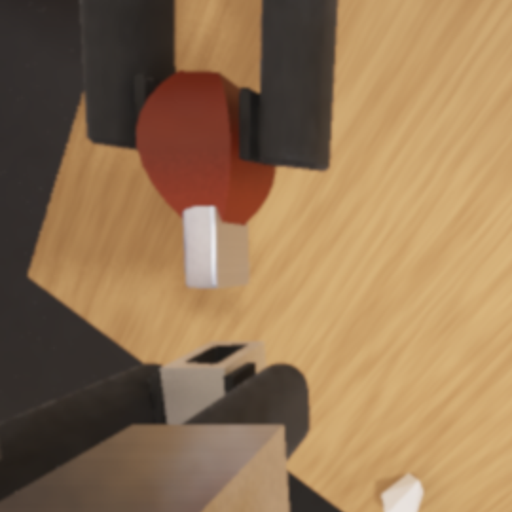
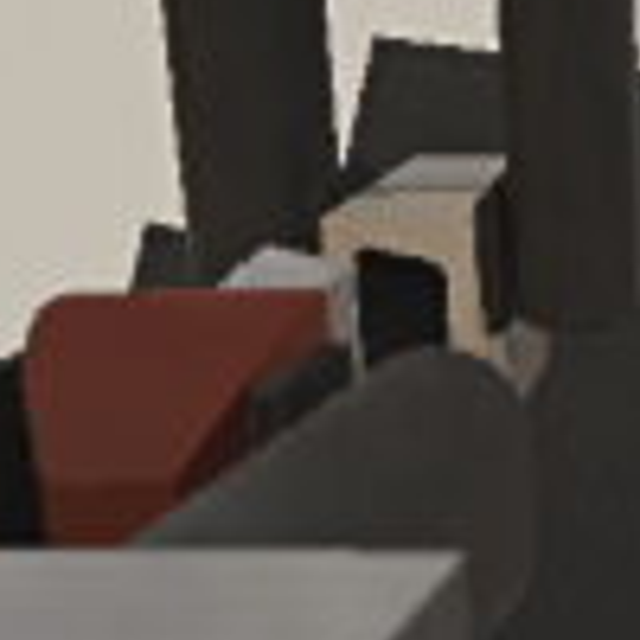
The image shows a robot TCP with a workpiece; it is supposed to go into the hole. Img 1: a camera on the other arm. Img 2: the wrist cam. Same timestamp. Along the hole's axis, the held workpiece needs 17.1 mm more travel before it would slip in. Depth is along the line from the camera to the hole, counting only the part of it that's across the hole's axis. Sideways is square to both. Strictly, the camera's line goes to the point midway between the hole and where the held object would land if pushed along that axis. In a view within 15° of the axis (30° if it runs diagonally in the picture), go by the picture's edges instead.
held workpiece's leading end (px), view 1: (217, 286)
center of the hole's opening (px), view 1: (216, 353)
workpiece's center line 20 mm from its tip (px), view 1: (215, 196)
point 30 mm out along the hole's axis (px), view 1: (203, 227)
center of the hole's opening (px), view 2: (405, 343)
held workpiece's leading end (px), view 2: (317, 345)
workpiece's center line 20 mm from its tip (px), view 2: (243, 427)
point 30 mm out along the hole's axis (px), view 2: (326, 429)
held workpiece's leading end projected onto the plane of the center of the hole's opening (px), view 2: (363, 304)
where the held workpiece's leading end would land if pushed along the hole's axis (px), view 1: (225, 357)

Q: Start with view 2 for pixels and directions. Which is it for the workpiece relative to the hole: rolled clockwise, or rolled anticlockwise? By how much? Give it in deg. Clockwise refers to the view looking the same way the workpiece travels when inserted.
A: 0°

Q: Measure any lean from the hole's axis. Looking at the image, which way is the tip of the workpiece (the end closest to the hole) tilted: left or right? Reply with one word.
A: right

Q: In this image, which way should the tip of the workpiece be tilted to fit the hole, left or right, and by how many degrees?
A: Left, 2 degrees

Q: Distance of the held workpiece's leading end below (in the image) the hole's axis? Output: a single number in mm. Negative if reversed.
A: -4.0

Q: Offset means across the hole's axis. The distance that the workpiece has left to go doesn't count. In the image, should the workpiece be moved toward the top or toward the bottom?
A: Bottom

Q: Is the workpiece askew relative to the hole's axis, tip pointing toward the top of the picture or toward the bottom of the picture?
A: up

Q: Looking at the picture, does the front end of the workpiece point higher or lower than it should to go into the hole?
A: higher

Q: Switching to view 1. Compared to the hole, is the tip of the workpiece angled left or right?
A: Left.

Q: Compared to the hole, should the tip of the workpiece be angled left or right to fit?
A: Right.

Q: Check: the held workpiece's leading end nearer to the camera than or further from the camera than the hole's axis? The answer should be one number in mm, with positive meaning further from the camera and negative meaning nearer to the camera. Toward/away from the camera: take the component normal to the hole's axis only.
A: -5.2
